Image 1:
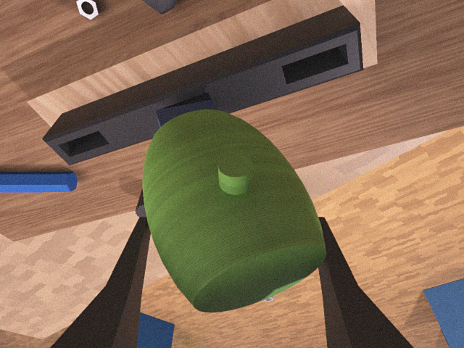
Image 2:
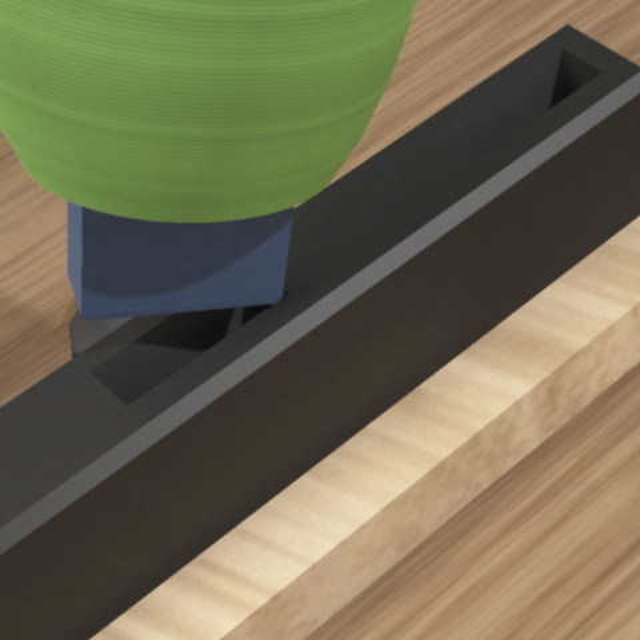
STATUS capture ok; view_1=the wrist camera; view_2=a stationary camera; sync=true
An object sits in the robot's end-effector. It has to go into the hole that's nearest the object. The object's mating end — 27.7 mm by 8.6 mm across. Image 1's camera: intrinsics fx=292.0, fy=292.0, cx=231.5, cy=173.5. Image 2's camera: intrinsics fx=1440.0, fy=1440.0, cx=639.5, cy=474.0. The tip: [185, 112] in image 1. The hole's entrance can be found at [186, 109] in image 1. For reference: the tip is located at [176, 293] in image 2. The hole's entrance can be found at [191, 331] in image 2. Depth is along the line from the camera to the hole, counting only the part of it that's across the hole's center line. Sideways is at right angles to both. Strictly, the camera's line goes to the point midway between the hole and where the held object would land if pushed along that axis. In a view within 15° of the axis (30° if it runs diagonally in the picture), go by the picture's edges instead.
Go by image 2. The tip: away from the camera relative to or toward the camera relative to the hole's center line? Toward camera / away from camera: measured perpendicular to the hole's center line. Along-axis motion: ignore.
Away
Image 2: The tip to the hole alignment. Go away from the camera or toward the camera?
Toward
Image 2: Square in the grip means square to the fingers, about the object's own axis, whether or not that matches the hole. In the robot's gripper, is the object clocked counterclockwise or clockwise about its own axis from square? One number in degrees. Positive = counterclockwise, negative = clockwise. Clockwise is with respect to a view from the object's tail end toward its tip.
+1
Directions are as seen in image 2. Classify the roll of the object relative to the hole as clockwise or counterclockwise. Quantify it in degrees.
Clockwise, 20°
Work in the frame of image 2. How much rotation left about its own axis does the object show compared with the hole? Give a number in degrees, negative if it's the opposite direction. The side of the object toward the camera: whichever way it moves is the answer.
+20
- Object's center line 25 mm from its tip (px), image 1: [198, 140]
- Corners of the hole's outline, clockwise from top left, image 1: [157, 110], [208, 92], [215, 108], [166, 124]
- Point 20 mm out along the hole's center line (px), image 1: [181, 132]
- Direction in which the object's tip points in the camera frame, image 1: [-0.34, -0.64, 0.68]
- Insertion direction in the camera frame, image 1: [0.01, -0.69, 0.72]
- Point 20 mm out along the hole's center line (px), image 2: [145, 231]
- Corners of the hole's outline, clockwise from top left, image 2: [89, 371], [250, 261], [289, 292], [127, 406]
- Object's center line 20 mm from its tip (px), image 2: [184, 177]
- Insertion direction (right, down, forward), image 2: [0.05, 0.58, 0.81]
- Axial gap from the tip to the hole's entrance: 6 mm
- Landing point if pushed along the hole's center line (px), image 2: [189, 321]
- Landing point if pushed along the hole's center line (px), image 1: [186, 105]
